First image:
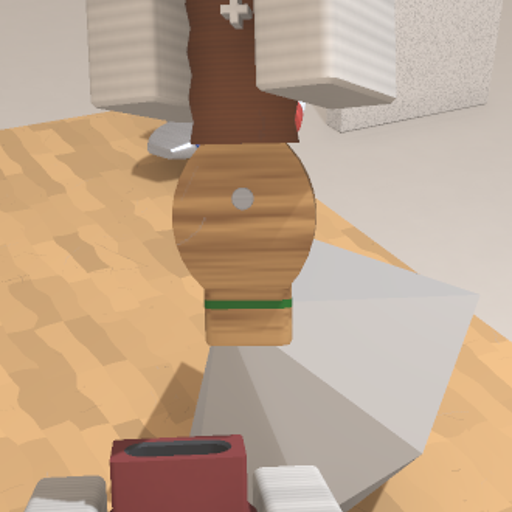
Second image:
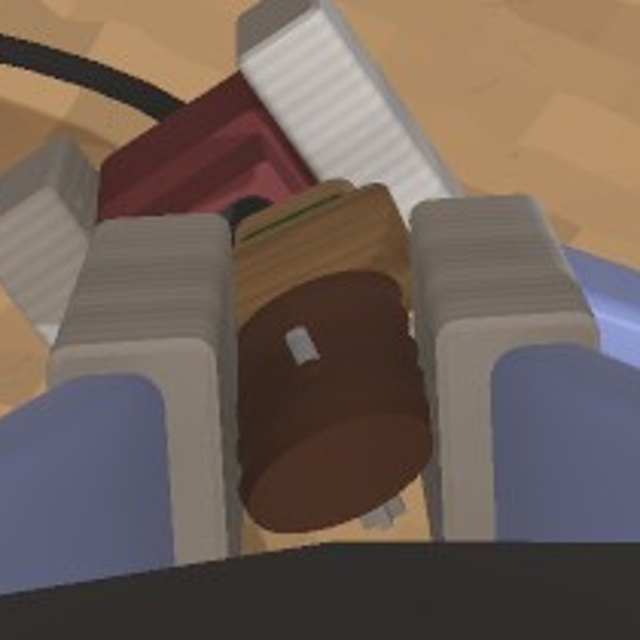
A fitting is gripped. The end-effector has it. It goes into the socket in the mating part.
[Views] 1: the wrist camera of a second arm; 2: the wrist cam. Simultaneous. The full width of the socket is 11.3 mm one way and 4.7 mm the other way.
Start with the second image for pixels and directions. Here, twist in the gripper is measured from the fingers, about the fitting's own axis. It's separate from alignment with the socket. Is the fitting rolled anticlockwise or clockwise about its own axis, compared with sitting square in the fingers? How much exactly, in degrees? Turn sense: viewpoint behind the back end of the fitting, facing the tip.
22° anticlockwise
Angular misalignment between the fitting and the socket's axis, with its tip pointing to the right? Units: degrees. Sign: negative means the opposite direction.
+1
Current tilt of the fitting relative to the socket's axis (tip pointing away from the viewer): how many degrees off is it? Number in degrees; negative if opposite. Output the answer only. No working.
+2
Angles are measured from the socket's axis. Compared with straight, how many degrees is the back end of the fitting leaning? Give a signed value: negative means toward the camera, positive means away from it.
-2°
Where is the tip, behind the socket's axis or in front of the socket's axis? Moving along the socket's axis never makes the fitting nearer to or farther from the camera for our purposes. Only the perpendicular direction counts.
in front
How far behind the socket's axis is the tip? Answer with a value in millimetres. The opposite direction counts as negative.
-6.1
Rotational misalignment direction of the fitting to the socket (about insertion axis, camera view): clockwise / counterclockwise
clockwise
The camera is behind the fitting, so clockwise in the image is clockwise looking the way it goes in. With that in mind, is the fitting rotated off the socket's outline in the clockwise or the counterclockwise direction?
It's rotated off in the clockwise direction.
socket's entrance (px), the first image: (178, 448)
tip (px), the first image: (249, 343)
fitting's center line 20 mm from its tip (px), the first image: (244, 164)
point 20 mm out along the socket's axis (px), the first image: (171, 272)
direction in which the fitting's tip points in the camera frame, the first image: [0.02, 0.98, 0.21]
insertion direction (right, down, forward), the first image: [0.02, 0.97, 0.24]
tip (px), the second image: (297, 215)
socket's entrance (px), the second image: (217, 250)
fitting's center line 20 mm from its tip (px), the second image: (313, 312)
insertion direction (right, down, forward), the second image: [-0.17, -0.24, 0.96]
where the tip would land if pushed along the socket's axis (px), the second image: (287, 167)
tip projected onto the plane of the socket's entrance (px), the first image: (251, 437)
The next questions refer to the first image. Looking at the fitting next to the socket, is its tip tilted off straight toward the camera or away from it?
Its tip is tilted off toward the camera.
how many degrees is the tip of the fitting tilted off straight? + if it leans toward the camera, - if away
+2°
